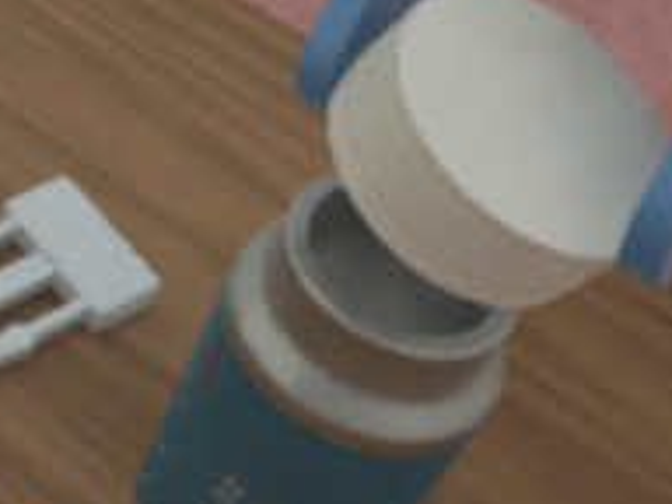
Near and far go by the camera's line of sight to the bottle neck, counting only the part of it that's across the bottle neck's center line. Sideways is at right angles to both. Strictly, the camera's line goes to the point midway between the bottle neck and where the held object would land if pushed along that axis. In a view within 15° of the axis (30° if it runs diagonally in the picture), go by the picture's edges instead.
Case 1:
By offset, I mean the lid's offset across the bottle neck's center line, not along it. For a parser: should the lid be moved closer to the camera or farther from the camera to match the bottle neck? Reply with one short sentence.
It should be moved farther from the camera.

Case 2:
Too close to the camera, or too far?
Too close.

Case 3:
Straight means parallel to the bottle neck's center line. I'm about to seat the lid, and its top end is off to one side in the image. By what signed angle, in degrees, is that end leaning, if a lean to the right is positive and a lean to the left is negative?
16°
